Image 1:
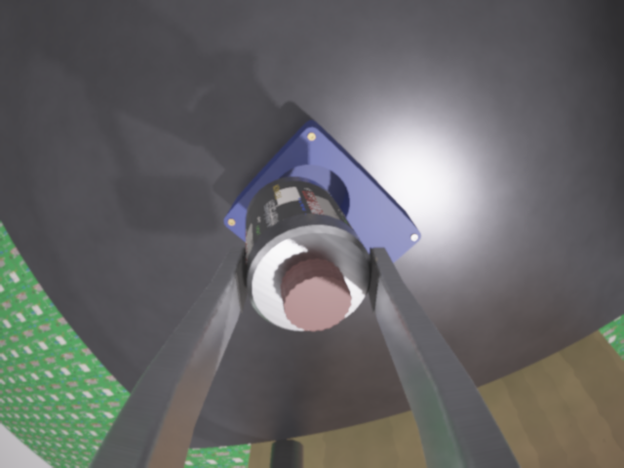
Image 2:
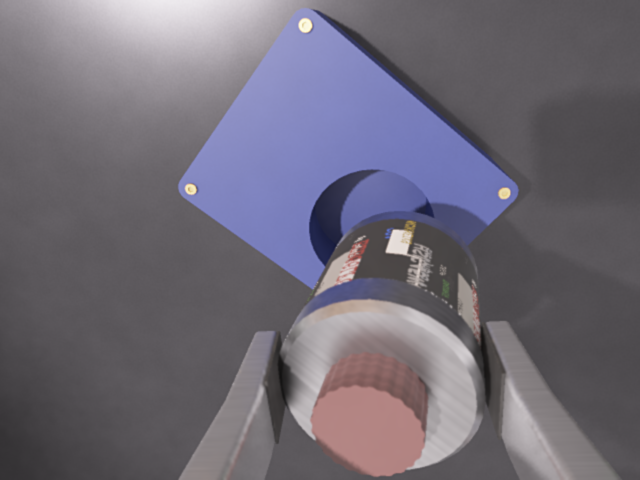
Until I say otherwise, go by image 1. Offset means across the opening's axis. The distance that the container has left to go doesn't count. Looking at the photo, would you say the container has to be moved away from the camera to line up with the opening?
Yes
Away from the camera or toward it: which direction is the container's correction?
Away from the camera.
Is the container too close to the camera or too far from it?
Too close
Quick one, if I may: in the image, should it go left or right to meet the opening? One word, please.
right
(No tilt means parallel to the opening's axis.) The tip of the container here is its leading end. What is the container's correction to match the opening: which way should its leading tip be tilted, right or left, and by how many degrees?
Right, 11 degrees
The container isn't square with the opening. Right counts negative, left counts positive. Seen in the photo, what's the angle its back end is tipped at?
-11°
